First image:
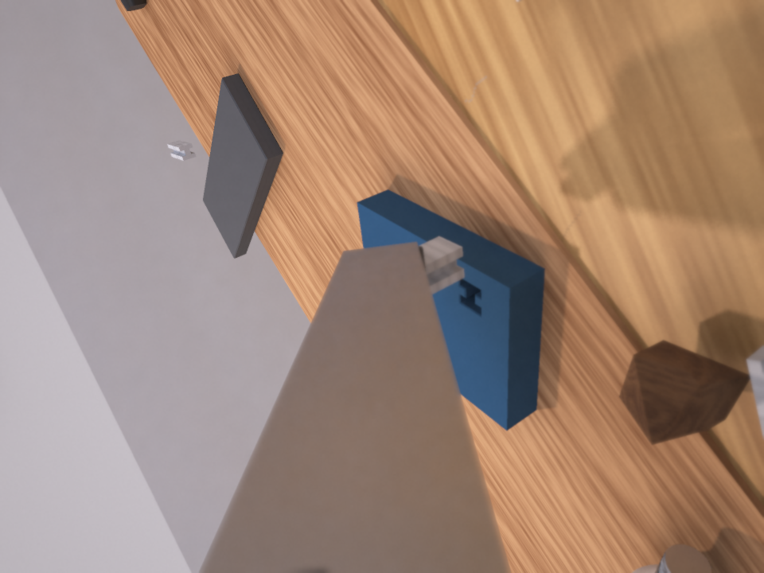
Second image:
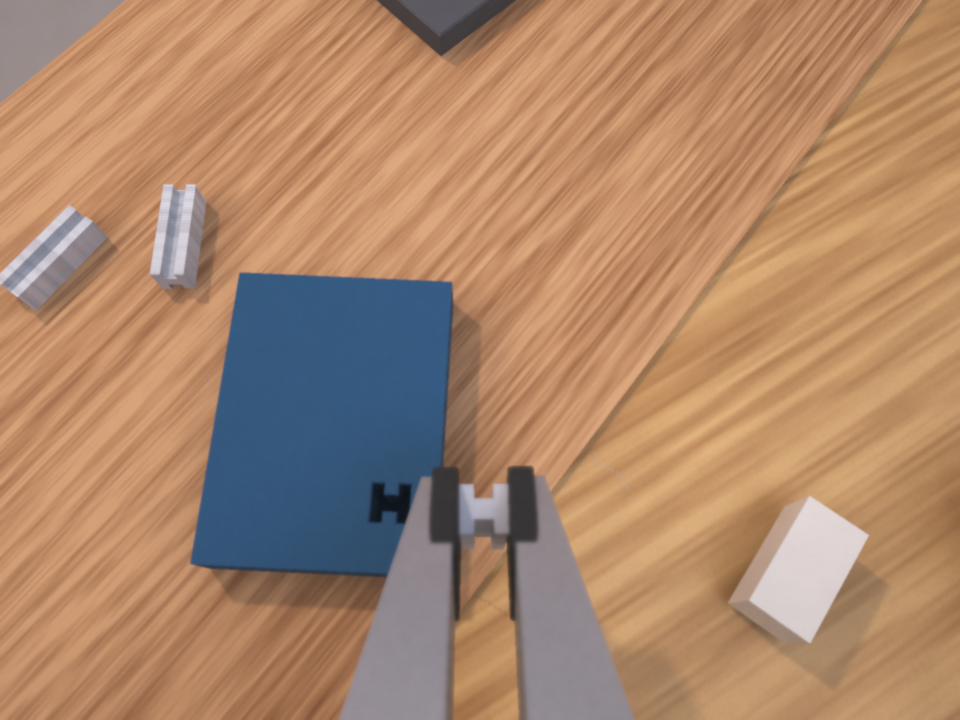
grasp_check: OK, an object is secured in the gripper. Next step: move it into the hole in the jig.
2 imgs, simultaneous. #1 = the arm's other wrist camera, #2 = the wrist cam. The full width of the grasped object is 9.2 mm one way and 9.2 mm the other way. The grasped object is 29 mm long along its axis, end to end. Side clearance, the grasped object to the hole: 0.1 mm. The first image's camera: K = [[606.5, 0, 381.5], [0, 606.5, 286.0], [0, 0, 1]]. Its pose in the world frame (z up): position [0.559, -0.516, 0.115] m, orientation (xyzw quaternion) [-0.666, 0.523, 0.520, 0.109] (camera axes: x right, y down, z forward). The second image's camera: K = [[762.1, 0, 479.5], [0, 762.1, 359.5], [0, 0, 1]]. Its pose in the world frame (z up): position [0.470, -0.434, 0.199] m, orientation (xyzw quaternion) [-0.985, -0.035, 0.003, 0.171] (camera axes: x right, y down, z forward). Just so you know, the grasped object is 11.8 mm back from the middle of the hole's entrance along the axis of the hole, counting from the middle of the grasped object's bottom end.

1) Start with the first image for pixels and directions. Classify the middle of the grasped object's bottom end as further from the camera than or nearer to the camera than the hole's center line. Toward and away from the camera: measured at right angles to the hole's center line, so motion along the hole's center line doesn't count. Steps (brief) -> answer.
Tip at (451, 256), hole at (469, 296)
Gap along the axis ≈ 11.8 mm
Pushed straight in, it lands at (484, 240)
Its miss has a component of 38.9 px nearer to the camera
Scale that way ≈ 1.97 px/mm
Offset = 38.9 / 1.97 = 19.7 mm
=> Nearer

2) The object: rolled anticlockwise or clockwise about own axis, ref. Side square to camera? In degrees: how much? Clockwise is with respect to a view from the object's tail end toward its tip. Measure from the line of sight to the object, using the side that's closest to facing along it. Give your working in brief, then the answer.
Across its tip, its midline runs from (450, 241) to (453, 271)
Square to the camera, that would run from (444, 241) to (459, 272)
So it's rolled about 36° clockwise
=> 36 deg clockwise

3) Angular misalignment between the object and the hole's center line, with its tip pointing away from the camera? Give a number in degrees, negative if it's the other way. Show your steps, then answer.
Tip at (451, 256)
10 mm back along its center line: (422, 271)
If it were straight, that would be at (422, 271)
The difference has a component of 0.0 px nearer to the camera
At about 1.92 px/mm, that's 0.0 / 1.92 = 0.0 mm
Its tail end leans asin(0.0 / 10) = 0° that way
=> 0
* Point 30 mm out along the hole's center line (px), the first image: (390, 339)
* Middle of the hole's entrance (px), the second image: (390, 503)
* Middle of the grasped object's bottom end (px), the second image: (482, 528)
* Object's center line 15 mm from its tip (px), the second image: (483, 518)
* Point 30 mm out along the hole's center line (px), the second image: (375, 479)
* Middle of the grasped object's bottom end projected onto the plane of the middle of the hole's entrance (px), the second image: (482, 534)
